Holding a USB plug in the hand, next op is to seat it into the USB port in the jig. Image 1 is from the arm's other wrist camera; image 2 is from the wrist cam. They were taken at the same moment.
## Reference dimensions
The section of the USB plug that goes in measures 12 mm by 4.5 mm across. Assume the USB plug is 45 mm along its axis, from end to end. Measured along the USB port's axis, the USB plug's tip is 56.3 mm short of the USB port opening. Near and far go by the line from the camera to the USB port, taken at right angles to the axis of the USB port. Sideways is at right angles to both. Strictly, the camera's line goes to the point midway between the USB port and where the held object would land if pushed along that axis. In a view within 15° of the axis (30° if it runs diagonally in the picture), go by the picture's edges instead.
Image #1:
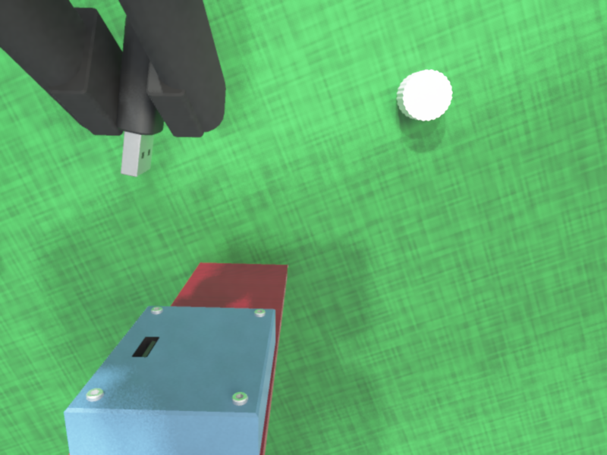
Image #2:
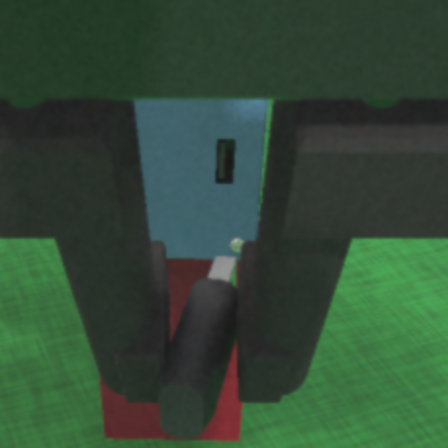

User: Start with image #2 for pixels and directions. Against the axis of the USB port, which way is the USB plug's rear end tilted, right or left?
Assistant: Left

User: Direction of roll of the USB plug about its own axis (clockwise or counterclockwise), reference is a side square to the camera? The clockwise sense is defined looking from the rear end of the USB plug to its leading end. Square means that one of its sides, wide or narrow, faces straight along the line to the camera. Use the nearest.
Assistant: Counterclockwise

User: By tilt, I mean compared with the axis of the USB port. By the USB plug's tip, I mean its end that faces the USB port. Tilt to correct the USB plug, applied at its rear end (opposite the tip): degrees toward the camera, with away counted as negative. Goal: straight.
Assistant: -3°

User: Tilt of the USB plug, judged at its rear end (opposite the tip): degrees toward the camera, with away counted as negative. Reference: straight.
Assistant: 3°
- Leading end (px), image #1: [136, 171]
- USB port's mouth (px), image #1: [146, 346]
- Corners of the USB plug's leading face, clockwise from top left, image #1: [120, 173], [135, 166], [150, 169], [136, 177]
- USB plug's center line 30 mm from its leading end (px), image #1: [147, 62]
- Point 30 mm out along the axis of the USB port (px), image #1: [138, 258]
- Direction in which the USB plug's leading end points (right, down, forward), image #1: [-0.21, 0.93, 0.30]
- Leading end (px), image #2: [225, 281]
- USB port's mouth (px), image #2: [225, 162]
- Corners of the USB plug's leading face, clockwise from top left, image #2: [215, 255], [236, 257], [234, 306], [214, 304]
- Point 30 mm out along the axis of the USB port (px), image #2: [227, 218]
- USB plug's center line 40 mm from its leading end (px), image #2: [187, 393]
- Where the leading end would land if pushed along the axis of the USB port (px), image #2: [221, 163]
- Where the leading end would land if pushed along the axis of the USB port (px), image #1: [149, 345]
